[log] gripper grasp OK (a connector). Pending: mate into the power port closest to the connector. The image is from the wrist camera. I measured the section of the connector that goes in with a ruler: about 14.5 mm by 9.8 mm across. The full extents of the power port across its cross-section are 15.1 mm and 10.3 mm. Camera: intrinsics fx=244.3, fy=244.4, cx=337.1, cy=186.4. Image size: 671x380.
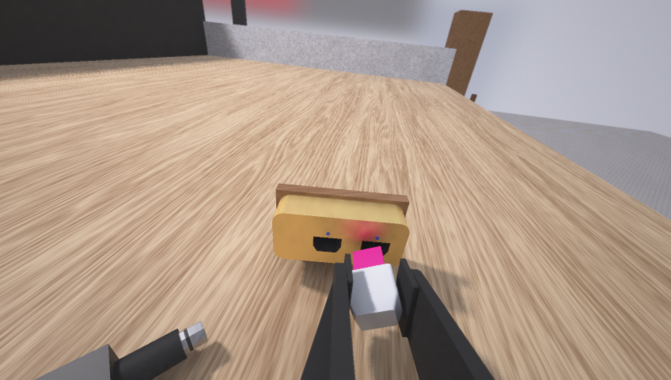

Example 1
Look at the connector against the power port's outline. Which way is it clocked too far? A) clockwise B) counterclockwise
B
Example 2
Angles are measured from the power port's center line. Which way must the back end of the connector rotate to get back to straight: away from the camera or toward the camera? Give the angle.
Away from the camera, 6°
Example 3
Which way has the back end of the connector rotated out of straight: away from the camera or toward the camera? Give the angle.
Toward the camera, 6°
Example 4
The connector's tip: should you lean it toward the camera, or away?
toward
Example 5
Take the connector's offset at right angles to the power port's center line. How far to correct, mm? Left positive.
-3.6 mm
